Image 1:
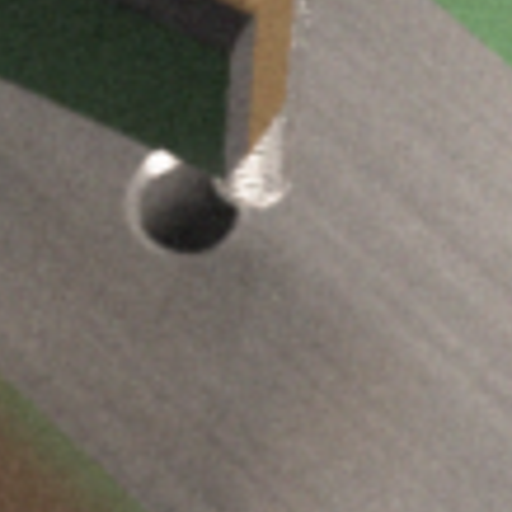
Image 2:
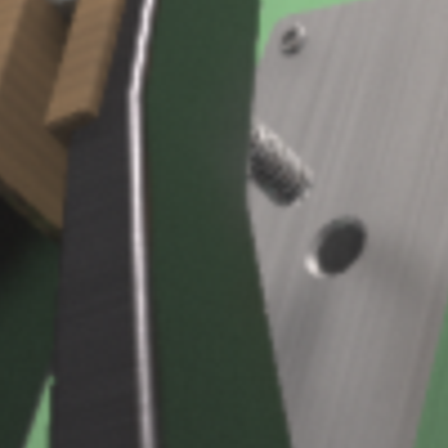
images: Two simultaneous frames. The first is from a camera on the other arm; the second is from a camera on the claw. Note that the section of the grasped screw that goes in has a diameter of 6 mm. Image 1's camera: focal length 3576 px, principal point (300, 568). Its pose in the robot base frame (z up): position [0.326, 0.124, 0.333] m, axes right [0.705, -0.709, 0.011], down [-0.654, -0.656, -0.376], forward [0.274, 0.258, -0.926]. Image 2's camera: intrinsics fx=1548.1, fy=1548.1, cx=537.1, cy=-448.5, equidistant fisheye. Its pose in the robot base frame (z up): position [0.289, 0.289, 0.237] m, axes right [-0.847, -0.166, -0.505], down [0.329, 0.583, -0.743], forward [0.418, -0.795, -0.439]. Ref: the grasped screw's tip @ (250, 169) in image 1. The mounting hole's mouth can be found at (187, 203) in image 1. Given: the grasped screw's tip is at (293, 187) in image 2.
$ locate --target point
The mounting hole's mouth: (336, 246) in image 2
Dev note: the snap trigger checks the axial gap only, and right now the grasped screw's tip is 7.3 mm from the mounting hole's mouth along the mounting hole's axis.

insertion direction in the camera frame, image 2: [0.51, 0.74, 0.44]

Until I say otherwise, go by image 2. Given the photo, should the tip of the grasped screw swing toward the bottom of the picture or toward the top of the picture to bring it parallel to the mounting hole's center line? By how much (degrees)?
2 degrees up
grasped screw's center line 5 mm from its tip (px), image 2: (267, 163)
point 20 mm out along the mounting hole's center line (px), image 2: (228, 155)
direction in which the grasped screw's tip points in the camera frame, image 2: [0.49, 0.77, 0.40]
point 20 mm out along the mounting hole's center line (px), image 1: (181, 52)

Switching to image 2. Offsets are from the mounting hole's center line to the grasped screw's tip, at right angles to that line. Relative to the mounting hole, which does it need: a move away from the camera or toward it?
toward
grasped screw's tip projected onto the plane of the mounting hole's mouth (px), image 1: (250, 221)
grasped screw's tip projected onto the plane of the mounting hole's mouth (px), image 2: (330, 219)
